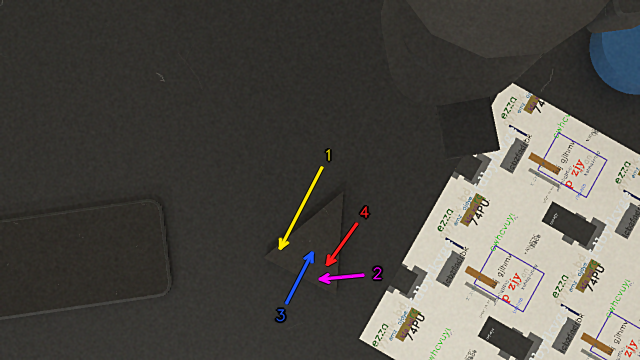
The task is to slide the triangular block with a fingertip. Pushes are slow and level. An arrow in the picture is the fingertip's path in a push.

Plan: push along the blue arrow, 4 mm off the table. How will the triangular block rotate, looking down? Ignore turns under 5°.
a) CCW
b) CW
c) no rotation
c
